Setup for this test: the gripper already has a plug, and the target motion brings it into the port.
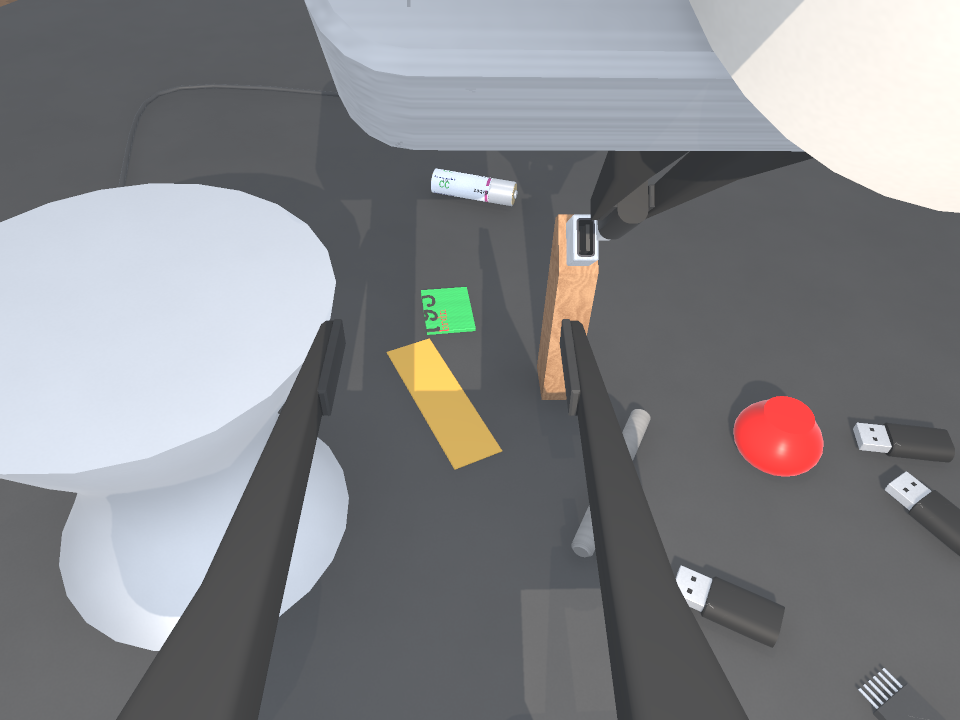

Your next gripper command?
It's lined up and straight, so push it straight in.
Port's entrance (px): [585, 237]
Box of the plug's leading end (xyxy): [595, 203, 609, 240]
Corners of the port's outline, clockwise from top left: [578, 219], [592, 219], [593, 254], [579, 254]
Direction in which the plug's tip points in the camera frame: [-0.06, 0.01, 1.00]
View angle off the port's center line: 15°
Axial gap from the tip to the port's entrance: 27 mm
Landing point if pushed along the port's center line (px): [585, 237]
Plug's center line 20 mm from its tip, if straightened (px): [617, 209]
